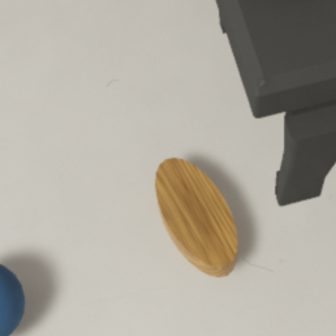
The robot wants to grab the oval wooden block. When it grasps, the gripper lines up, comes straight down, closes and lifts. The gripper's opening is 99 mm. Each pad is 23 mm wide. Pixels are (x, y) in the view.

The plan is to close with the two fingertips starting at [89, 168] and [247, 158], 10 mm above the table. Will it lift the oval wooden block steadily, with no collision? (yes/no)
no
